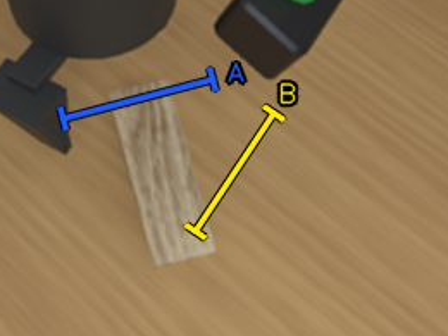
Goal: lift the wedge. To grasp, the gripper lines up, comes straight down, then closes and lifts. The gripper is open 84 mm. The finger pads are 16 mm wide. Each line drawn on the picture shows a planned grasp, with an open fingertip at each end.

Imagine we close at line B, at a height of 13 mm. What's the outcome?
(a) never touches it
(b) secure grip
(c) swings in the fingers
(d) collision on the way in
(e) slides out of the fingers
a
